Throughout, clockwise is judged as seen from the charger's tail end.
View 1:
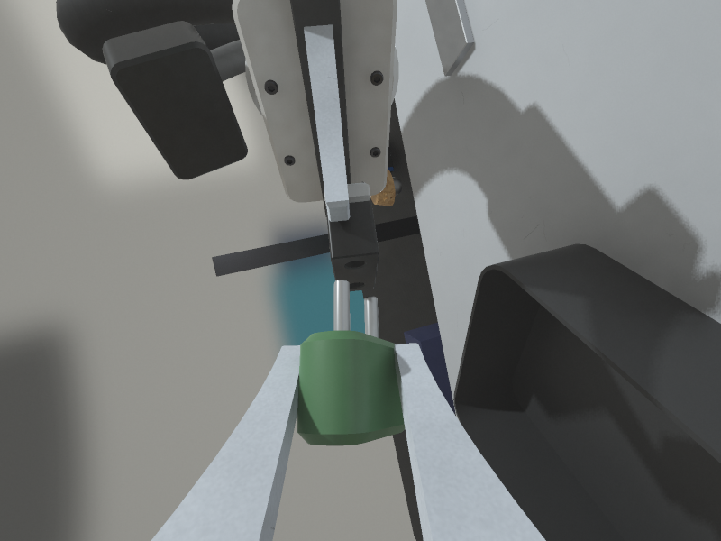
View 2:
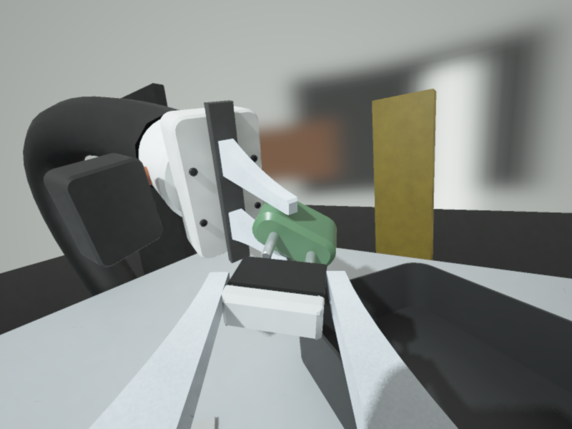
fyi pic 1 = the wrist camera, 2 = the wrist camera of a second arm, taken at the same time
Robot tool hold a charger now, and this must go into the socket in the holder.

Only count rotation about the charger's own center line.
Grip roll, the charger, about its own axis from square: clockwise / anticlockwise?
Anticlockwise
